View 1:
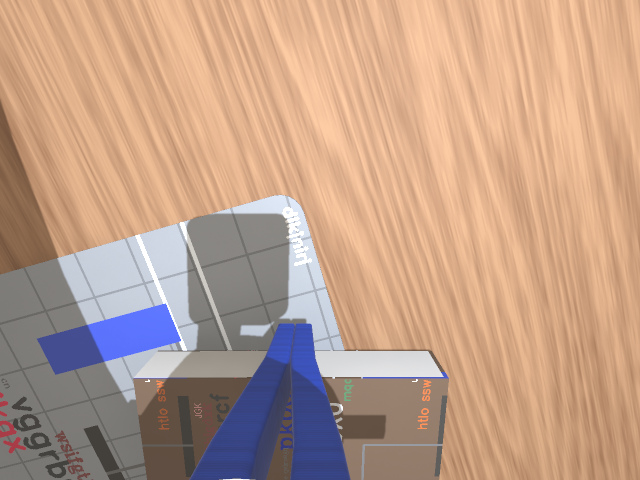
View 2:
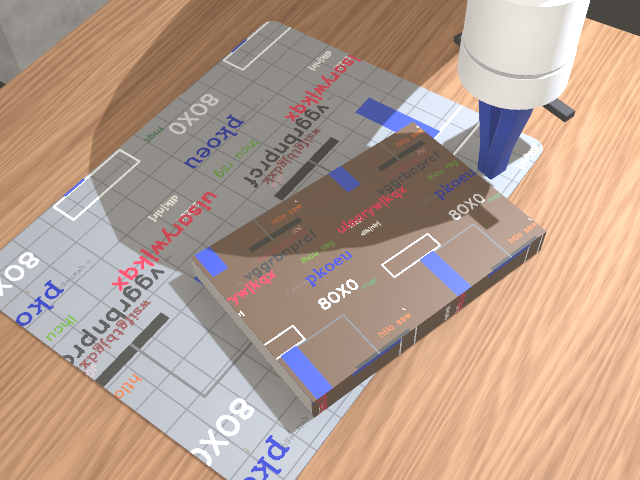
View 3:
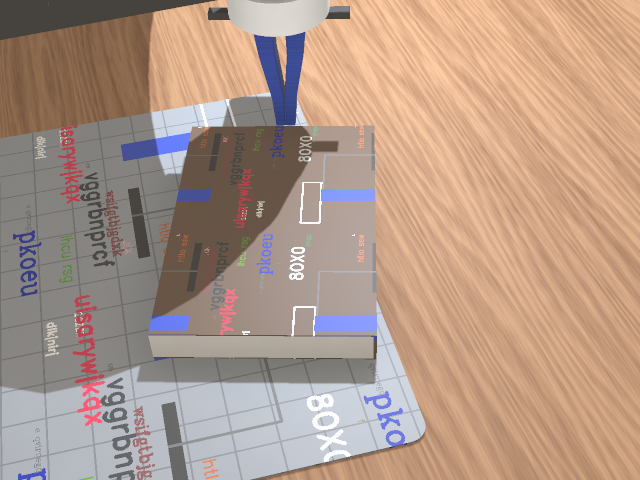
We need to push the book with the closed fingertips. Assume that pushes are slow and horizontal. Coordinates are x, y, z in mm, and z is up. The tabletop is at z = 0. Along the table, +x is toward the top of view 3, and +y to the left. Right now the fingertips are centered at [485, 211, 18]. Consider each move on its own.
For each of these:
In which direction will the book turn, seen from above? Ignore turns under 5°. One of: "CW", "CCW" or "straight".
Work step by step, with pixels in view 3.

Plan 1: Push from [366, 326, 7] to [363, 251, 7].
Center of mass: [274, 230]
Path: [125, 234] to [228, 234]
The line of the push goes through the center of mass.
That leaves almost no lever to turn it.
Answer: straight

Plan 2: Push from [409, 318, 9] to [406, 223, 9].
Center of mass: [274, 230]
Path: [143, 193] to [269, 192]
Looking along the push, its line passes 44 mm left of the center of mass.
Pushing on the left turns it clockwise.
Answer: CW

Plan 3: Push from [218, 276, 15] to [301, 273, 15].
Center of mass: [274, 230]
Path: [169, 392] to [188, 291]
Looking along the push, its line passes 54 mm left of the center of mass.
Pushing on the left turns it clockwise.
Answer: CW

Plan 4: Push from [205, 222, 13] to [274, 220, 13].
Center of mass: [274, 230]
Path: [256, 410] to [265, 323]
The line of the push goes through the center of mass.
That leaves almost no lever to turn it.
Answer: straight

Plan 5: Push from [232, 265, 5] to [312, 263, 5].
Center of mass: [274, 230]
Path: [190, 384] to [206, 289]
Looking along the push, its line passes 44 mm left of the center of mass.
Pushing on the left turns it clockwise.
Answer: CW

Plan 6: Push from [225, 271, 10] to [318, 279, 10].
Center of mass: [274, 230]
Path: [180, 388] to [182, 278]
Looking along the push, its line passes 65 mm left of the center of mass.
Pushing on the left turns it clockwise.
Answer: CW
